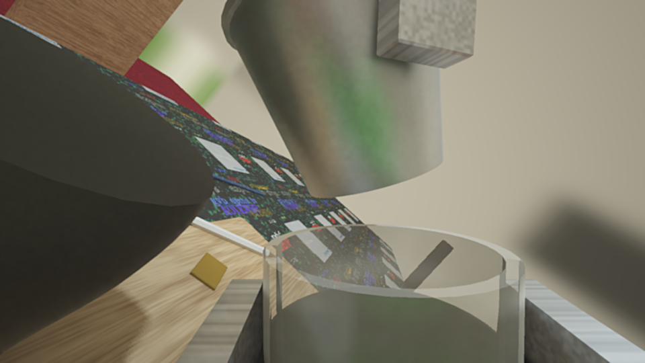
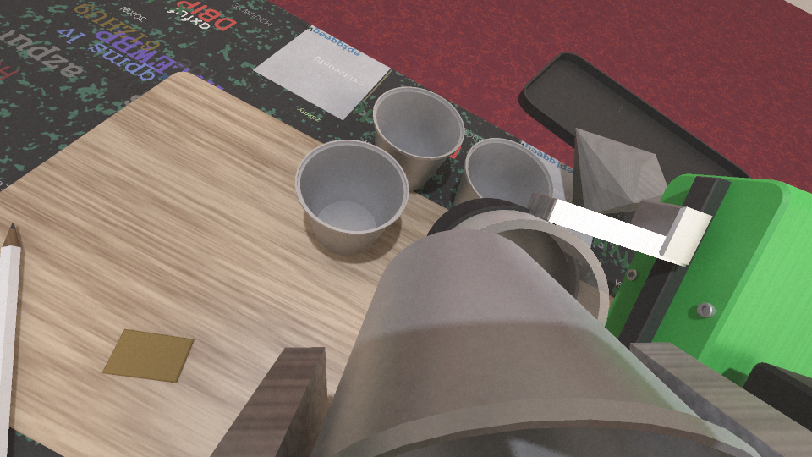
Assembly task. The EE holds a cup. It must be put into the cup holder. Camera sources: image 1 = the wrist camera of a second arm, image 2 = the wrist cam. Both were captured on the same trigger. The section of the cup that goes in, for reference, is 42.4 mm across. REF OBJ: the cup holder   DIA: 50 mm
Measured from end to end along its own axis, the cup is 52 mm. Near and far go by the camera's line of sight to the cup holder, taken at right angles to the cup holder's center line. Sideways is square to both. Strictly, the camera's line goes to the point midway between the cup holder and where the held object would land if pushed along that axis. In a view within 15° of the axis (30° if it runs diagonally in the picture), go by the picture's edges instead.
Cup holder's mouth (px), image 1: (381, 245)
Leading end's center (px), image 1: (373, 174)
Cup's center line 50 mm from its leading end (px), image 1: (329, 13)
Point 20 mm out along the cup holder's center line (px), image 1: (382, 161)
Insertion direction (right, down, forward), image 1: [0.00, 1.00, 0.02]
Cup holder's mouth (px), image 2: (518, 308)
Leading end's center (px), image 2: (458, 300)
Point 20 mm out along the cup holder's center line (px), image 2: (542, 340)
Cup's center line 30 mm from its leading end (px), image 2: (481, 409)
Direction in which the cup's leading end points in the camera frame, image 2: [-0.02, -0.47, 0.88]
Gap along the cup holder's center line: 16.8 mm
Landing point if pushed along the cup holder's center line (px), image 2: (451, 279)
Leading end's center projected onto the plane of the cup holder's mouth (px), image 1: (373, 226)
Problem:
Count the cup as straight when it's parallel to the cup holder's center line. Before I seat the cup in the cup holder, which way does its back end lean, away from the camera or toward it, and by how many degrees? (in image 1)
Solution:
Toward the camera, by 10 degrees.
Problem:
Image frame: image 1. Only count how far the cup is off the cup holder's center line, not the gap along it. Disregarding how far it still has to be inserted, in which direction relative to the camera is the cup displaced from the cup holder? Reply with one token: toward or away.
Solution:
away
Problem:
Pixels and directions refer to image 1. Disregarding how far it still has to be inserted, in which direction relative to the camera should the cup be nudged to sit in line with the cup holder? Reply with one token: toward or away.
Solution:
toward
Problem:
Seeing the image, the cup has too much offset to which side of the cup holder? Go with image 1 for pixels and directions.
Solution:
The left
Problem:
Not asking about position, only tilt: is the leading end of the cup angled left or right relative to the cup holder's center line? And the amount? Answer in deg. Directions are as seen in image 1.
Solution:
Right, 15°
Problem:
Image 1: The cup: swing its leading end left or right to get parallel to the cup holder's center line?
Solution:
Left
